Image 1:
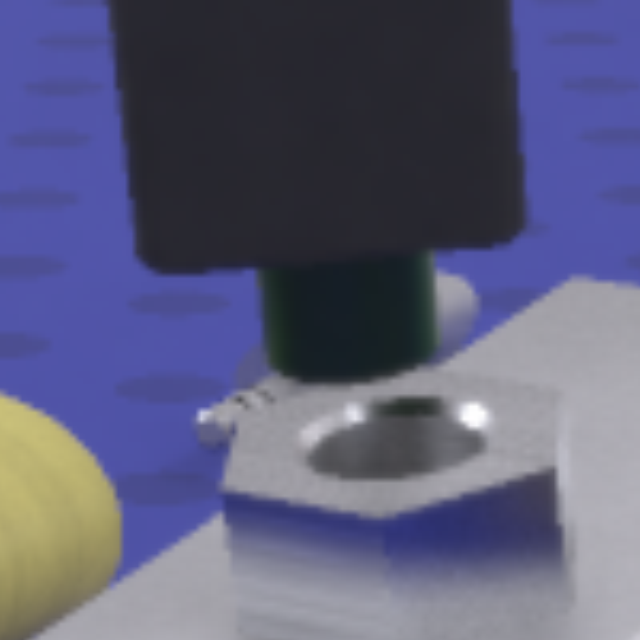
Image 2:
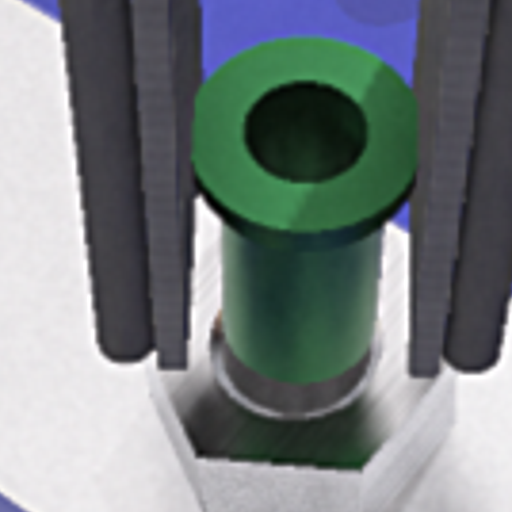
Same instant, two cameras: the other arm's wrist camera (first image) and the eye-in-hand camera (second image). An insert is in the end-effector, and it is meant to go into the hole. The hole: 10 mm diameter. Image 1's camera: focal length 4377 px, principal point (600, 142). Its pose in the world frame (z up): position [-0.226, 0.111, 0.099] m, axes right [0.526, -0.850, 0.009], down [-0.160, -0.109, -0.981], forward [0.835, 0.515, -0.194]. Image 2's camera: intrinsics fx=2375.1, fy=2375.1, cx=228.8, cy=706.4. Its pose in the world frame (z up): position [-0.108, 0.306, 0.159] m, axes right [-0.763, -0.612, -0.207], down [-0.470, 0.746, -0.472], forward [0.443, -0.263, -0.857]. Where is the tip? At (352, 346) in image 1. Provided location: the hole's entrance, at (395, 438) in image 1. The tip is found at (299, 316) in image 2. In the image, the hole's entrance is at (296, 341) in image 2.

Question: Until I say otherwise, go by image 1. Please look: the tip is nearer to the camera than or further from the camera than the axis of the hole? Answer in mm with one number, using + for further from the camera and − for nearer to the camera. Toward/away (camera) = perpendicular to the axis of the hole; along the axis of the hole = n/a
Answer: -0.5
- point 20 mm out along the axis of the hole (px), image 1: (358, 100)
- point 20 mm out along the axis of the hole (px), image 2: (280, 160)
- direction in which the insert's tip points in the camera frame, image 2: [0.01, 0.40, 0.92]
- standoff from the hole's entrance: 6.0 mm
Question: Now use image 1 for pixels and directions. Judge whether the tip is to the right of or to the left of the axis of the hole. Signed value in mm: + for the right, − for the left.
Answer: -1.8
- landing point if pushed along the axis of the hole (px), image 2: (303, 365)
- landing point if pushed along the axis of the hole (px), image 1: (363, 445)
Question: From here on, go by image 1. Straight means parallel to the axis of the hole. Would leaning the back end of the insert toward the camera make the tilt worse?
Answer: Yes
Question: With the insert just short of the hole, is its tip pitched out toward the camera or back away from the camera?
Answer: Back away from the camera
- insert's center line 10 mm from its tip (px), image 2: (302, 223)
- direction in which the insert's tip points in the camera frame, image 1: [0.06, 0.92, 0.39]
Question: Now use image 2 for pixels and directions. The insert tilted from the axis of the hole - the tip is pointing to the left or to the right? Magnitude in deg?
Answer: left, 4°
